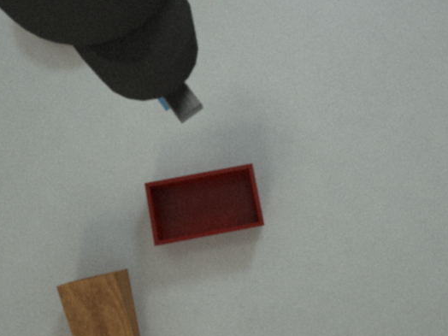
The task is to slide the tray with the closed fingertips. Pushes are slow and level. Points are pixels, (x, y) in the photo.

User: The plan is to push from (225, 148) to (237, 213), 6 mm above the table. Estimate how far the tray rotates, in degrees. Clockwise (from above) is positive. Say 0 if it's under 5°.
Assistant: 42
